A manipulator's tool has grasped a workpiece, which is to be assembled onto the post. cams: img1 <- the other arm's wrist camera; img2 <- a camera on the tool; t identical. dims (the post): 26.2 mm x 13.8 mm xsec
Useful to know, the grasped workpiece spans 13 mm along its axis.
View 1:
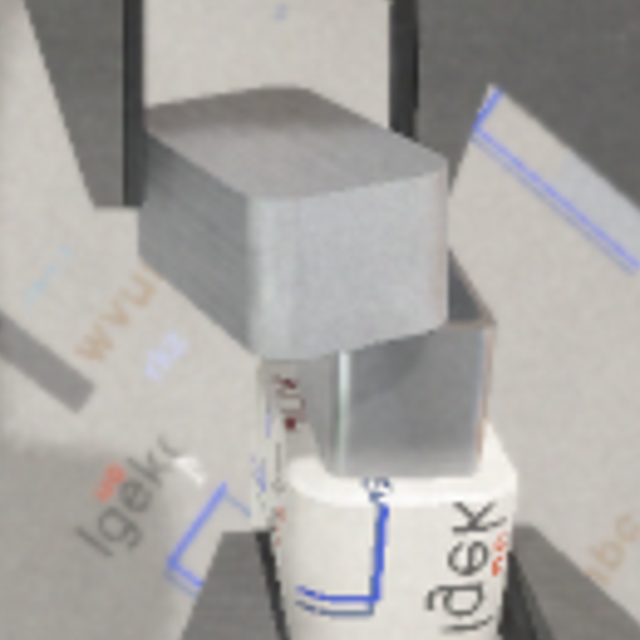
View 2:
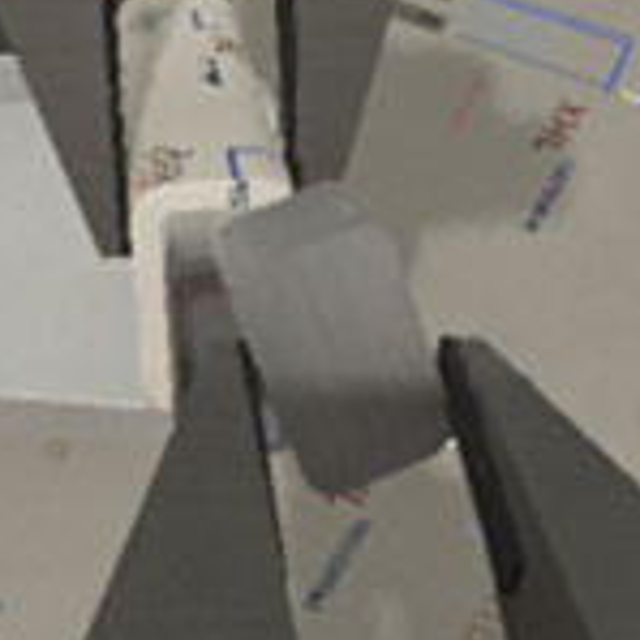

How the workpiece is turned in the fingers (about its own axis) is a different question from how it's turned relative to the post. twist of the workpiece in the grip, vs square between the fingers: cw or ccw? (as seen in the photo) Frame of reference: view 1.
ccw
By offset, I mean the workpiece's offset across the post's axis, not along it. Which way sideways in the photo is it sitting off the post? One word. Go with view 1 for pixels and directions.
left
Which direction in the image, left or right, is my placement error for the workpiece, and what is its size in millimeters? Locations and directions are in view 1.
Left, 9.1 mm
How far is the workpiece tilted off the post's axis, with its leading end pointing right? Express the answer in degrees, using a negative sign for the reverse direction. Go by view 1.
+4.4
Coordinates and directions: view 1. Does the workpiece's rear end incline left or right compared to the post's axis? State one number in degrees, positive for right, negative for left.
-4.4
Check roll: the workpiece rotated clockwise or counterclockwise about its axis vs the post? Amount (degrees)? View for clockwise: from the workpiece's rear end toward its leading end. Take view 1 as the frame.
Counterclockwise, 18.2 deg
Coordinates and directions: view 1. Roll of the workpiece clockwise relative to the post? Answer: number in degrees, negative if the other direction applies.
-18.2
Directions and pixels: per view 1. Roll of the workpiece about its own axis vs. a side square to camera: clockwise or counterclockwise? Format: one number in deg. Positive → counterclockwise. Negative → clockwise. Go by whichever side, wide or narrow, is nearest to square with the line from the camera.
+25.0
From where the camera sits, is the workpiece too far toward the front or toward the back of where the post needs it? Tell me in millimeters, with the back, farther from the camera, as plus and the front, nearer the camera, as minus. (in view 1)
-7.8 mm
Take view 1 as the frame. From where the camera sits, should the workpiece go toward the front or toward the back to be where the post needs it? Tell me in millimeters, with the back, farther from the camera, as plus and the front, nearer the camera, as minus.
+7.8 mm
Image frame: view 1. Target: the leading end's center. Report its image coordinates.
(285, 285)
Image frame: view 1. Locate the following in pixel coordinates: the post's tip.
(390, 272)
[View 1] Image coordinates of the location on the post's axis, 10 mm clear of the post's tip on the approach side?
(398, 165)
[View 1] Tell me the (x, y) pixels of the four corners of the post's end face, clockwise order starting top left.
(294, 224), (434, 224), (501, 329), (338, 330)
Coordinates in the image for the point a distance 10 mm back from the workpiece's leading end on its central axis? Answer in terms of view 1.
(280, 173)
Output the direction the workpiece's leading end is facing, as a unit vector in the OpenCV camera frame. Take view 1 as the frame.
[0.06, 0.90, 0.44]
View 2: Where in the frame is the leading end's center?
(320, 312)
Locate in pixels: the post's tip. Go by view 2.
(229, 361)
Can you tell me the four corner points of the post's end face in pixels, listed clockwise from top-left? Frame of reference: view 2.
(162, 261), (287, 252), (291, 452), (176, 461)
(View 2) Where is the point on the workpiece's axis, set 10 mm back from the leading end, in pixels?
(341, 353)
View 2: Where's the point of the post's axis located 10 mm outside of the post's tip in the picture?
(237, 405)
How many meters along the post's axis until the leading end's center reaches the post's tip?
0.0012 m
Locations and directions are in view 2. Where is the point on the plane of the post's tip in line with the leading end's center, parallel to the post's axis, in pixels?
(319, 307)
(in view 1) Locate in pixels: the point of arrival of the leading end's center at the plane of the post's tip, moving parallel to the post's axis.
(284, 298)
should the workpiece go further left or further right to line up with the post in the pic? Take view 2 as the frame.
further left
